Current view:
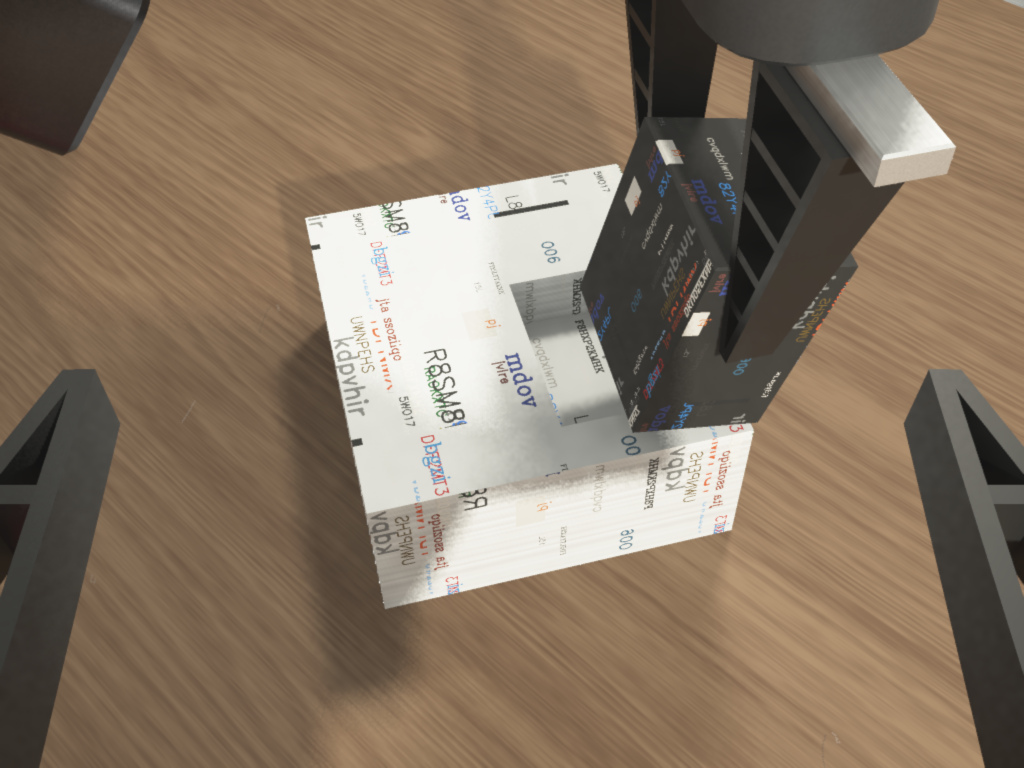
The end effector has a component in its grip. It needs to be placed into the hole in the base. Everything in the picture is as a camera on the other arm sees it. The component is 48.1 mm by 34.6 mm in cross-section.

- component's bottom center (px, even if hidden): (665, 354)
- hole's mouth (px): (606, 337)
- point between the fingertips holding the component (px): (703, 273)
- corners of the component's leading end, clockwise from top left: (581, 289), (693, 285), (754, 422), (633, 432)
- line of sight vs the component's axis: 45°
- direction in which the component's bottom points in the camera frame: [-0.21, 0.61, 0.76]
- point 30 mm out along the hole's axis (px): (611, 255)
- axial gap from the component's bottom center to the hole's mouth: 7.9 mm
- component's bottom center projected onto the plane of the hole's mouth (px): (663, 374)
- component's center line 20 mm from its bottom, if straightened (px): (672, 299)
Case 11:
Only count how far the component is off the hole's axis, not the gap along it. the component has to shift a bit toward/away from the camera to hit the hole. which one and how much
away, 11.8 mm
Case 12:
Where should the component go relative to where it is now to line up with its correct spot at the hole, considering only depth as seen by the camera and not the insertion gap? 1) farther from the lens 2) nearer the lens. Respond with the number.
1
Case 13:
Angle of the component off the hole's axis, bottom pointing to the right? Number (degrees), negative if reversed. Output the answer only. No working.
-13
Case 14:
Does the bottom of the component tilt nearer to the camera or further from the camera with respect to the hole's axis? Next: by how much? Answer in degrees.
1° further
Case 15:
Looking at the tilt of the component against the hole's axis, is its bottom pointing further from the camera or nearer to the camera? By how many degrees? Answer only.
1° further
